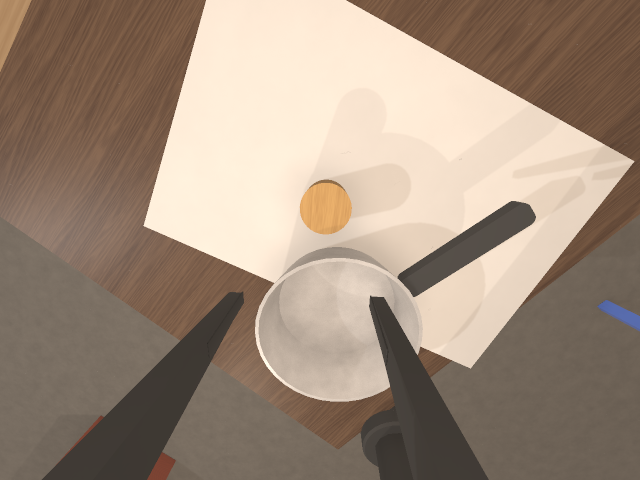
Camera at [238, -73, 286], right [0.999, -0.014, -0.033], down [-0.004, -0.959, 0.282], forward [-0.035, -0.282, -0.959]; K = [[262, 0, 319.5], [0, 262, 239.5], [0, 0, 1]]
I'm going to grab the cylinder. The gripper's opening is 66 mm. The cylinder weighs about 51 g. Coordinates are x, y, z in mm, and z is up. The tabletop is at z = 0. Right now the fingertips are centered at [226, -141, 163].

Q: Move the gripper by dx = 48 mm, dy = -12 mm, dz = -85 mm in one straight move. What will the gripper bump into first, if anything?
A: Nothing

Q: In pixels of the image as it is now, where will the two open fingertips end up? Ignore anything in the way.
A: [332, 260] and [411, 262]

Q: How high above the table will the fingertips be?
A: 78 mm

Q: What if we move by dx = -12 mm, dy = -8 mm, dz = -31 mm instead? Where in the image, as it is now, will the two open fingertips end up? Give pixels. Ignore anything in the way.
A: [241, 284] and [342, 287]

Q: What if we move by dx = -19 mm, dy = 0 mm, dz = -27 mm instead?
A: [226, 275] and [331, 279]
